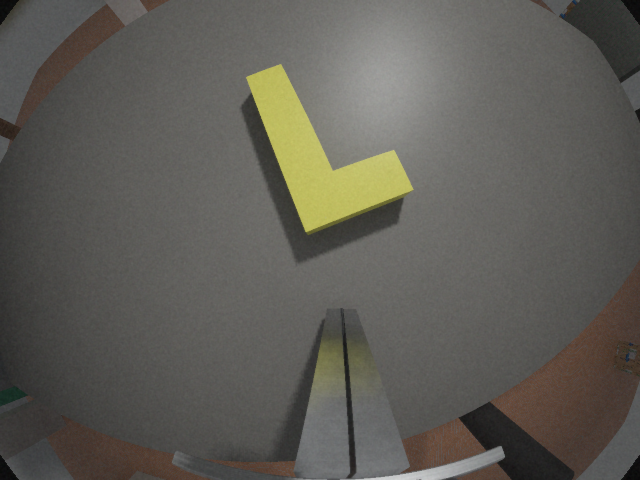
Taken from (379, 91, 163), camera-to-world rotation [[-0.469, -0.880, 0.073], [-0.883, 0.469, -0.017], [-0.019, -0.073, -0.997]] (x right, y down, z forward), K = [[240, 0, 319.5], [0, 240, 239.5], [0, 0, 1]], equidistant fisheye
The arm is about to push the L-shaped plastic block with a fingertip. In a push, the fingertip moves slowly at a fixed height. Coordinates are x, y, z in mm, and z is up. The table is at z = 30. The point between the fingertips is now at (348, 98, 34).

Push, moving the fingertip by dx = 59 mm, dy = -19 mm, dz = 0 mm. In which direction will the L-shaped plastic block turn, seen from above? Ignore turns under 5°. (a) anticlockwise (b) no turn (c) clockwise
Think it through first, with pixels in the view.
The push goes from (340, 313) to (321, 202).
In the view, it goes mostly up.
The center of mass is at (310, 148).
The push's line passes through the center of mass.
Pushing up, through the center of mass, slides it with almost no turn.
Answer: b
